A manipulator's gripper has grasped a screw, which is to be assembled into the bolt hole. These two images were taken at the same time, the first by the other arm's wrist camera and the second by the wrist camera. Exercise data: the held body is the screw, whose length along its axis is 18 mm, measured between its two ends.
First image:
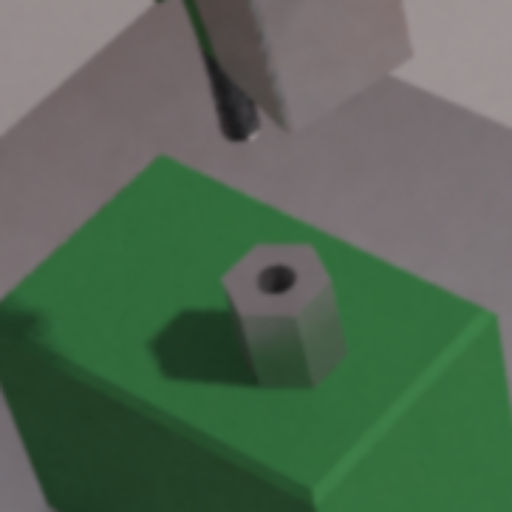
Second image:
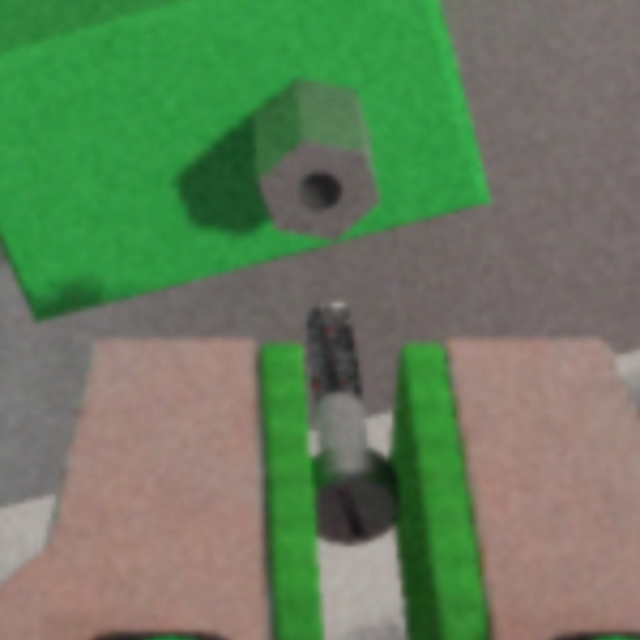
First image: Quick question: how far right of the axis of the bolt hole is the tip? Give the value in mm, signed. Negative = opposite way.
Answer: 0.2

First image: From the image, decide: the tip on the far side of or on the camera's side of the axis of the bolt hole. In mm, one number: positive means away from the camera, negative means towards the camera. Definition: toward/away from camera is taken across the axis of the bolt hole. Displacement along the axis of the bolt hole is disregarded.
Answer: 0.5
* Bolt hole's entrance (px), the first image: (276, 279)
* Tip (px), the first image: (241, 130)
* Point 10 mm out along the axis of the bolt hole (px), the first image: (252, 188)
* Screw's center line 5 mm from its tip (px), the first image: (228, 79)
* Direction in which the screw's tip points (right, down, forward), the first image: [0.08, 0.61, 0.78]
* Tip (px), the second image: (329, 319)
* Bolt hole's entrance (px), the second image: (319, 191)
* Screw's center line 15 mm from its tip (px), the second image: (347, 477)
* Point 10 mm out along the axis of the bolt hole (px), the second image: (329, 274)
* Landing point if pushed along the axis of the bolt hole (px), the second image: (314, 186)
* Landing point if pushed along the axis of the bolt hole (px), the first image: (277, 274)
